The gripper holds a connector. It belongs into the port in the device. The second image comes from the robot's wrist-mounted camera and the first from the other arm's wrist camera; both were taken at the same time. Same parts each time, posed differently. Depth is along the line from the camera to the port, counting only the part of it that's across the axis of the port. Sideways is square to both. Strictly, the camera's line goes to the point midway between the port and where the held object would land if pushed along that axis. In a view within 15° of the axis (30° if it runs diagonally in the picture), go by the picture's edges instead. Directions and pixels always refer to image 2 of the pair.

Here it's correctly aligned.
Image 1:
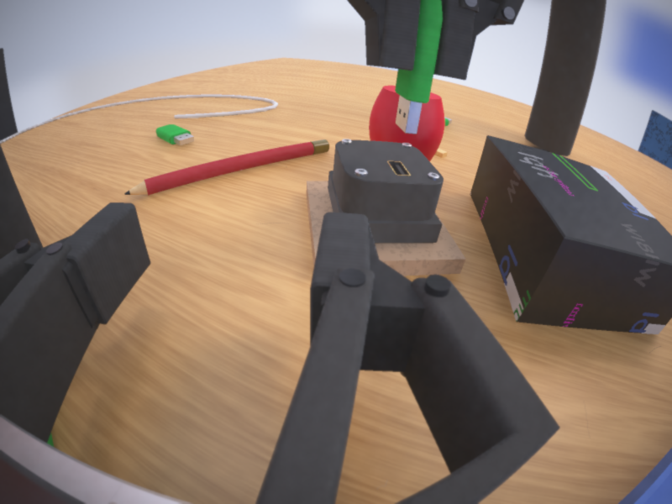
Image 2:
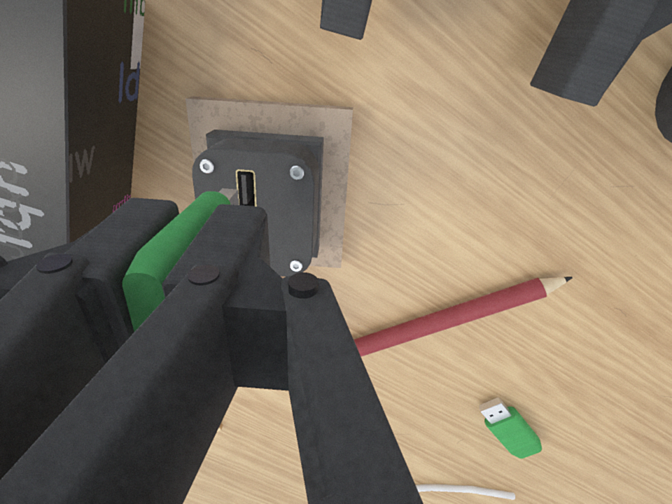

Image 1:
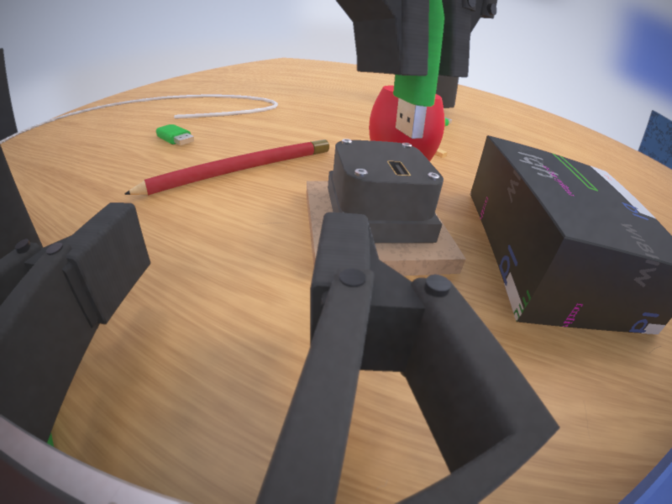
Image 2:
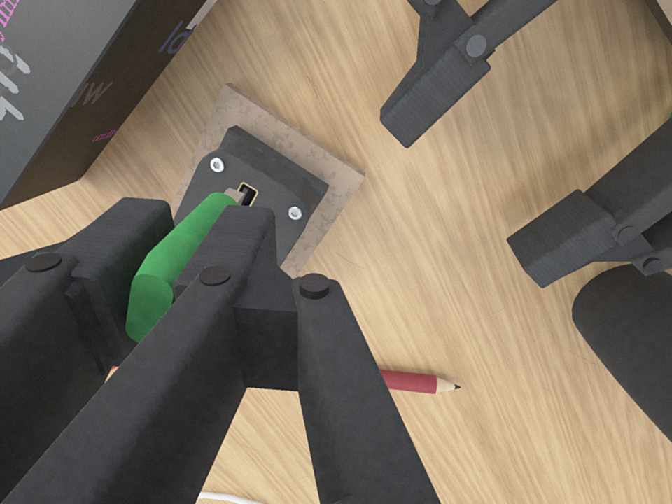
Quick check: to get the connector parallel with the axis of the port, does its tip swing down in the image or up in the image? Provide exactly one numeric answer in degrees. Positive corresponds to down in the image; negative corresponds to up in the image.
2

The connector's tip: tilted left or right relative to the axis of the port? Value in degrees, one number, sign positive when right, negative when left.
-2

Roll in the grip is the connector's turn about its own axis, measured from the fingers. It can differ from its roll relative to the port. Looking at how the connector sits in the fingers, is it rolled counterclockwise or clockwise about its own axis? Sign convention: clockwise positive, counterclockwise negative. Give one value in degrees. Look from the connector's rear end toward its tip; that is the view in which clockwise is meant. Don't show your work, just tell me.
18

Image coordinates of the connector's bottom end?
x=231, y=209

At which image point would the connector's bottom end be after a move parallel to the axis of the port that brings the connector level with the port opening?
x=248, y=192

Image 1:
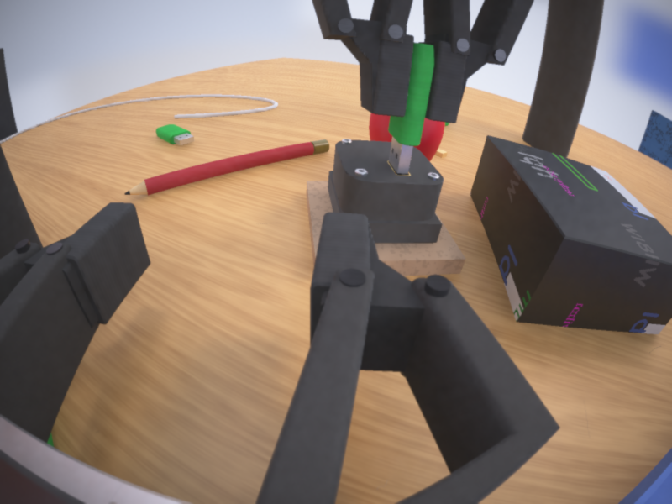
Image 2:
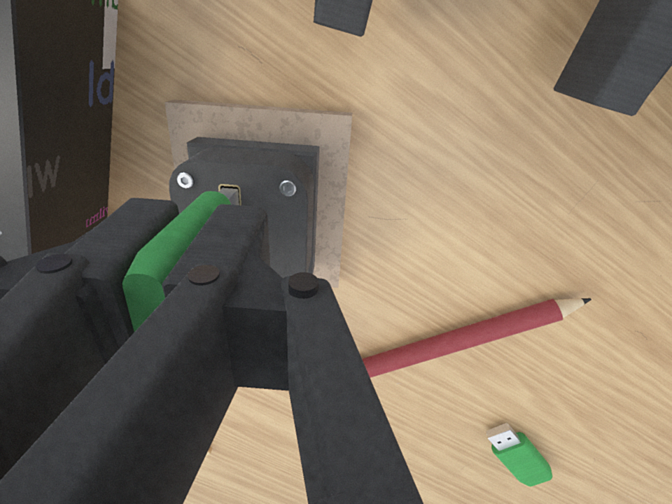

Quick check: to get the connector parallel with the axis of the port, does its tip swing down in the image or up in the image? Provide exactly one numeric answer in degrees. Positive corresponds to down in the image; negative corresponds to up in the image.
0

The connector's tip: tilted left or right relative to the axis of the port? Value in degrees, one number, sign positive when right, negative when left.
0

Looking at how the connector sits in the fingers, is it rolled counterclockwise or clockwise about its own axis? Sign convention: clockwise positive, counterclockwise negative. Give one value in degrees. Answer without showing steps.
0

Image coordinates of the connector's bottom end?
x=231, y=208

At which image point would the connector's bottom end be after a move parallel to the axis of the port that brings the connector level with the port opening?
x=231, y=208

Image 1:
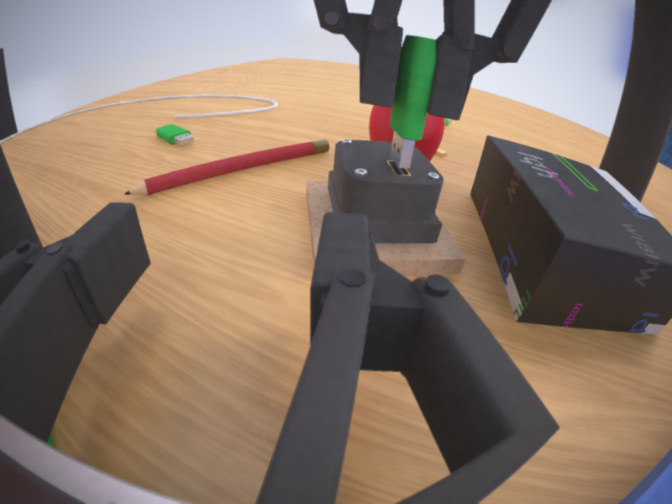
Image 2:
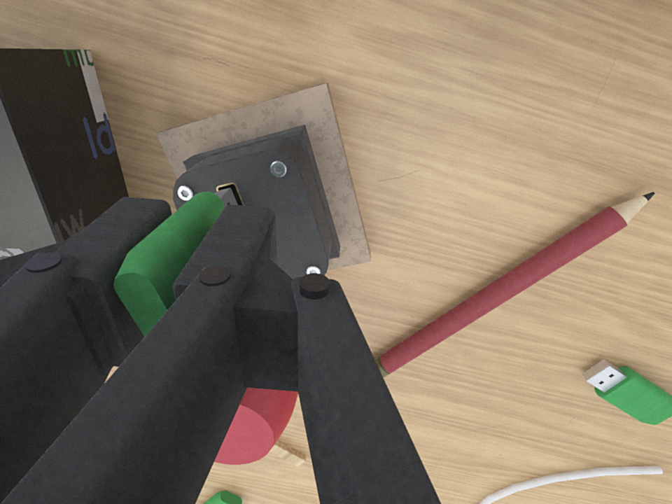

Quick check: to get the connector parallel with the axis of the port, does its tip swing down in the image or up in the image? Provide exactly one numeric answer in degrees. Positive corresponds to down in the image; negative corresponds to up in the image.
0

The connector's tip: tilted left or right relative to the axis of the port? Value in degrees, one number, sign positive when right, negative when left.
0

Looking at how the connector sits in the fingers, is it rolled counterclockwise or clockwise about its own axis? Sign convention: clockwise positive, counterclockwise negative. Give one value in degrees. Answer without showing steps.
-18

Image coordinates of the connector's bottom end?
x=231, y=209

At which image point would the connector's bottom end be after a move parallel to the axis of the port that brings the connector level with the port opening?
x=234, y=206

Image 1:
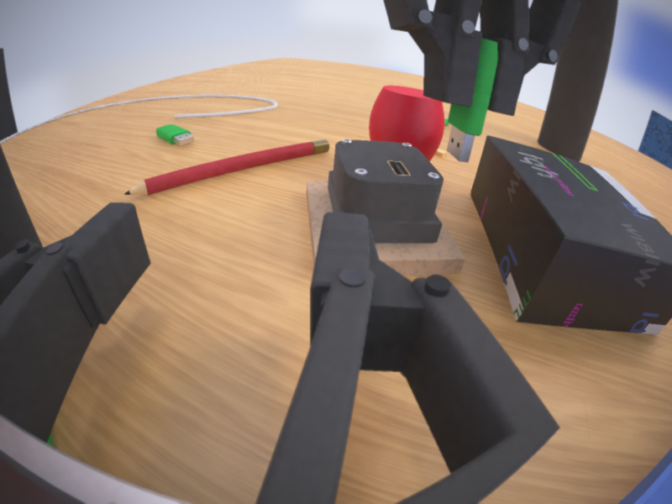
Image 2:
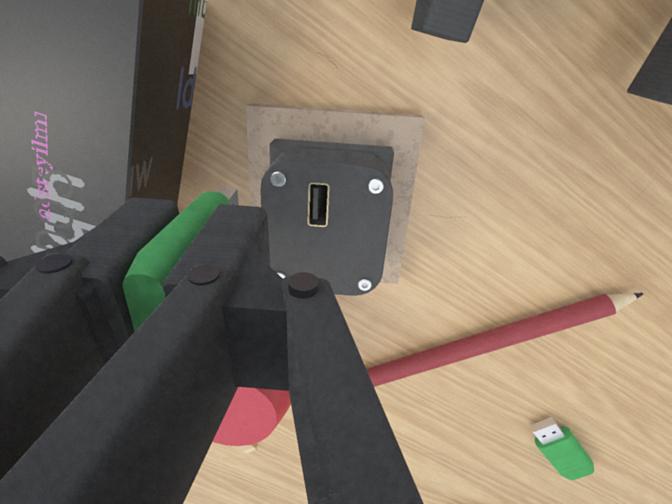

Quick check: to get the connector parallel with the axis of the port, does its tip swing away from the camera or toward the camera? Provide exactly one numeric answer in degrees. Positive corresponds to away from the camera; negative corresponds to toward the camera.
1

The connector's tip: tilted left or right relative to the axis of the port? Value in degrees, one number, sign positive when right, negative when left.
-1

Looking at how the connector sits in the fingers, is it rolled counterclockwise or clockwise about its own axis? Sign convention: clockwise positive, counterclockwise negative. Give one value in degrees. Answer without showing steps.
0

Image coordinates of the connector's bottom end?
x=231, y=208

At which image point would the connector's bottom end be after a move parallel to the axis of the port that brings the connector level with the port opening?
x=238, y=200
